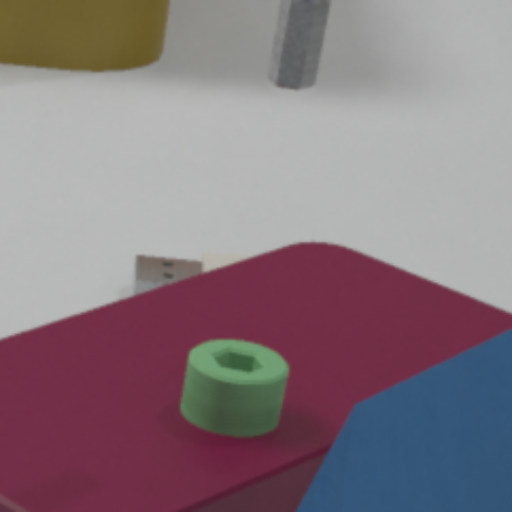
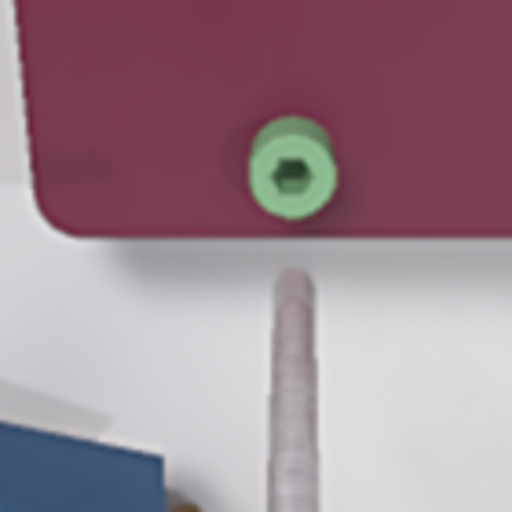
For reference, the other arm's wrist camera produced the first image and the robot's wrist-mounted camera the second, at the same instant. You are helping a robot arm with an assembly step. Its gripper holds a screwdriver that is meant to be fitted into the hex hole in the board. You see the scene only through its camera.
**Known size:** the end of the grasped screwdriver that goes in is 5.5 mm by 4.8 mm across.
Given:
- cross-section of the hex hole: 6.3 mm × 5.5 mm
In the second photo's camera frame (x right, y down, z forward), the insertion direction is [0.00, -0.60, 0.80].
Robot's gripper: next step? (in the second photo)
It's lined up and straight, so guide it straight in.
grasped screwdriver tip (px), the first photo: x=290, y=83
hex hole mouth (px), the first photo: x=239, y=359
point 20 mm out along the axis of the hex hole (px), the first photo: x=266, y=209
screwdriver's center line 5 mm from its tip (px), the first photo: x=298, y=41
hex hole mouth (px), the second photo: x=292, y=178
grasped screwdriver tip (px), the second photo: x=294, y=285
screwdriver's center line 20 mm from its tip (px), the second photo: x=293, y=360
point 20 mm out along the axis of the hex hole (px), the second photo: x=292, y=235
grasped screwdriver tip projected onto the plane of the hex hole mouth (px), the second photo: x=294, y=178
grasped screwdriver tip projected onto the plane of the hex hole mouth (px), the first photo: x=239, y=359
